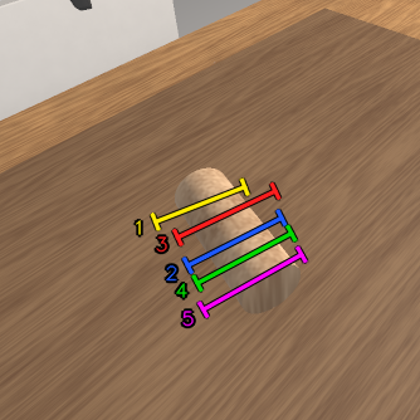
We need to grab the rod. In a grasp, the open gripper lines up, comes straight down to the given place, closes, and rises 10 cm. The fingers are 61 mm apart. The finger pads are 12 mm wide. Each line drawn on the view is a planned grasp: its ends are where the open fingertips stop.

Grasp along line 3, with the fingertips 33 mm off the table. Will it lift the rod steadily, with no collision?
No
